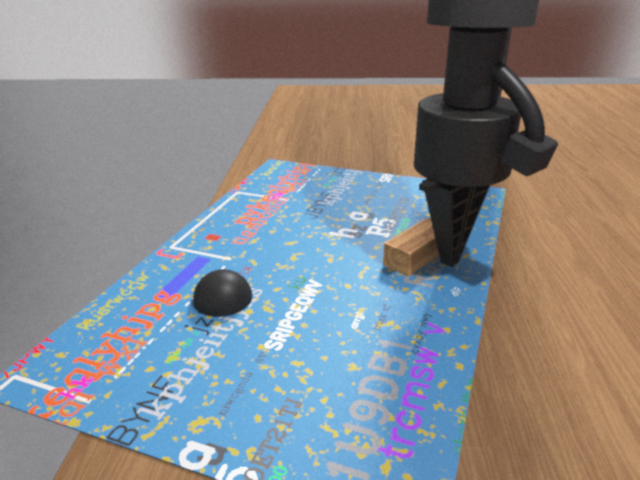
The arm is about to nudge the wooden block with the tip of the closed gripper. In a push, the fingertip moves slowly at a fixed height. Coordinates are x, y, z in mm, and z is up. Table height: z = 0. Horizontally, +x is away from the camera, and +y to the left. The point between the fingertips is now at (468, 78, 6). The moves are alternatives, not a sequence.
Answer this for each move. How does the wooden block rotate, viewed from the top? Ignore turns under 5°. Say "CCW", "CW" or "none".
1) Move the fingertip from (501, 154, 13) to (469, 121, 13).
CCW
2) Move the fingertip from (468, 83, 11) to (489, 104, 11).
none
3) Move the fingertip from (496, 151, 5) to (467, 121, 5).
CCW
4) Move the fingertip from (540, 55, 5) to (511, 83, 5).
none
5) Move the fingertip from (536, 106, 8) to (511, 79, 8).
CW
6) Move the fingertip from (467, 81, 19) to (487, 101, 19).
none
